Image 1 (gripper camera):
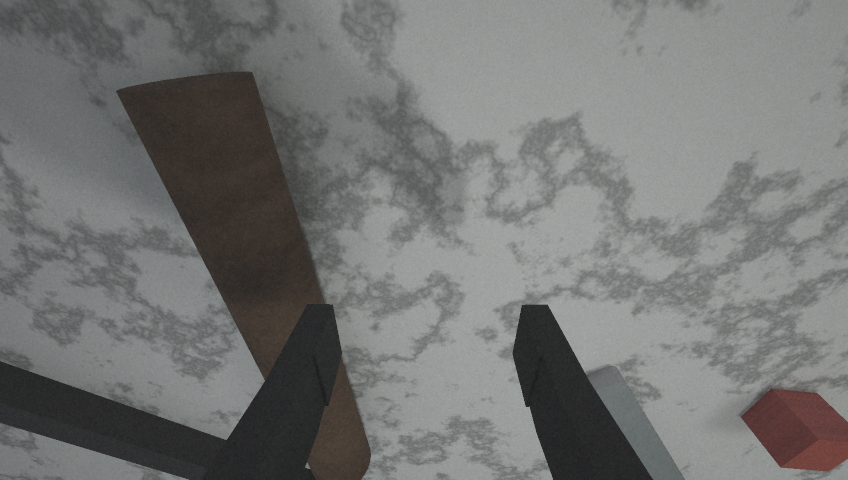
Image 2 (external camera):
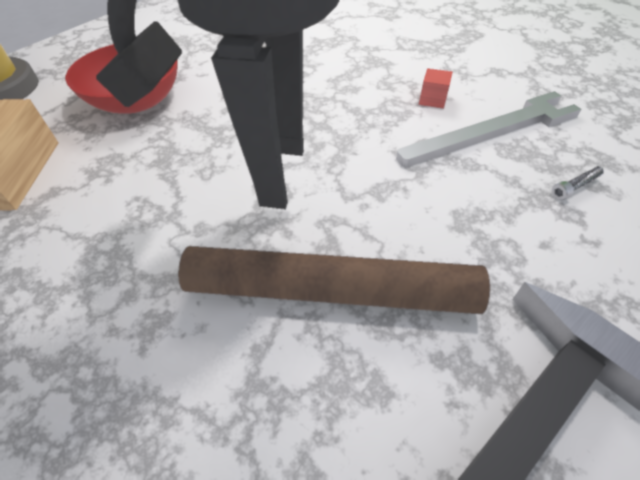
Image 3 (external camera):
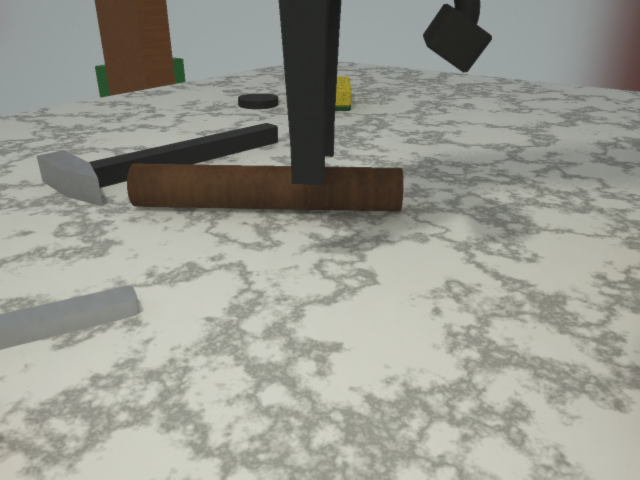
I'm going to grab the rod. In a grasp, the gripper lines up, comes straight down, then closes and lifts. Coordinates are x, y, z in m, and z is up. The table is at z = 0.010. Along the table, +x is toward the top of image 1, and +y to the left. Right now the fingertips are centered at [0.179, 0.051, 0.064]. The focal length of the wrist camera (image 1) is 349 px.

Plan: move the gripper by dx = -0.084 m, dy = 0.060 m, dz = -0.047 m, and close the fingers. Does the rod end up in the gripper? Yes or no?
Yes

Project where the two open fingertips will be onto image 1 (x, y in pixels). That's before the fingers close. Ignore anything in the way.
[264, 374] and [359, 375]

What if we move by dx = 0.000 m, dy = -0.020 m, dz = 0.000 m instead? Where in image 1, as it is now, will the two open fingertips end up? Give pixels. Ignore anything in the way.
[408, 330] and [587, 330]
